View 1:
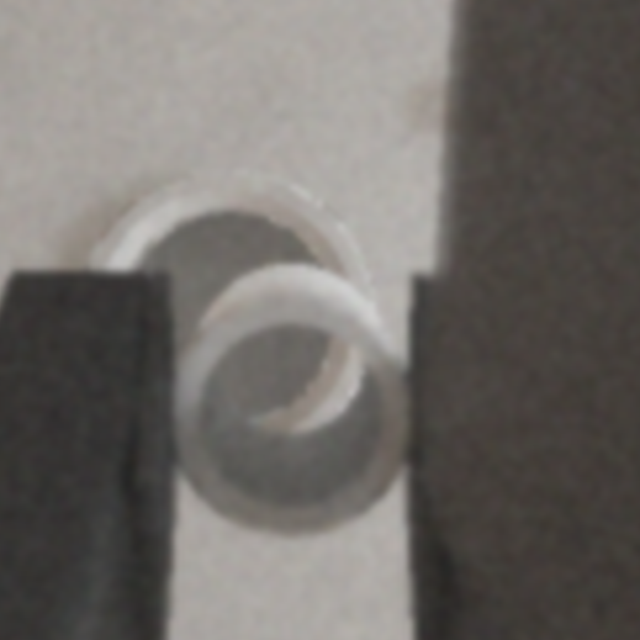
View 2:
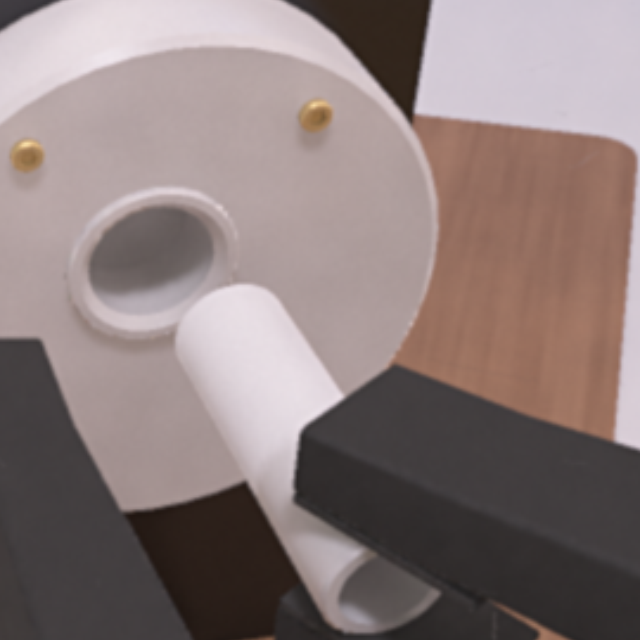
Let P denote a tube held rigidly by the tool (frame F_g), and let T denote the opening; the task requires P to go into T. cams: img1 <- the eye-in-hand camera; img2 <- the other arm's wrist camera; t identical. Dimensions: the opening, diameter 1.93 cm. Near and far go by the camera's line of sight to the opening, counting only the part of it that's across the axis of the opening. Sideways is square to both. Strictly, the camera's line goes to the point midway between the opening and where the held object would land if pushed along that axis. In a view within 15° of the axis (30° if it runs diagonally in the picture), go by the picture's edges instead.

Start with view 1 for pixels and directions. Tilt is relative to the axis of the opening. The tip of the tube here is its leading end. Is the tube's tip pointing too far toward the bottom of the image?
No
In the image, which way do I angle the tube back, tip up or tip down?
Tip down
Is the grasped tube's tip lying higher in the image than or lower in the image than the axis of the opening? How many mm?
lower, 3 mm
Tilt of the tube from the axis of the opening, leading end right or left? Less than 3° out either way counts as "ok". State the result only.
ok
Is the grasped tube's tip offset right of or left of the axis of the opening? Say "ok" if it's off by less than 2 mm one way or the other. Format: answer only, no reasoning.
right
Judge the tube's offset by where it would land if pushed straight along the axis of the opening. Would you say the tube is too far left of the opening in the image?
No
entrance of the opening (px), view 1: (225, 318)
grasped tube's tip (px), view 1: (290, 360)
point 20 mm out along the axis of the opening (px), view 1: (218, 321)
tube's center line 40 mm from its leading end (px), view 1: (290, 403)
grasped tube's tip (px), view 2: (229, 332)
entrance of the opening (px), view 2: (154, 268)
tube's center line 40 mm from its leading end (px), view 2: (352, 530)
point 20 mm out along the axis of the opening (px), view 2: (194, 347)
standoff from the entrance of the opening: 25 mm
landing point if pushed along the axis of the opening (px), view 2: (175, 232)
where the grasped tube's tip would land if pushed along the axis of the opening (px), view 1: (292, 352)
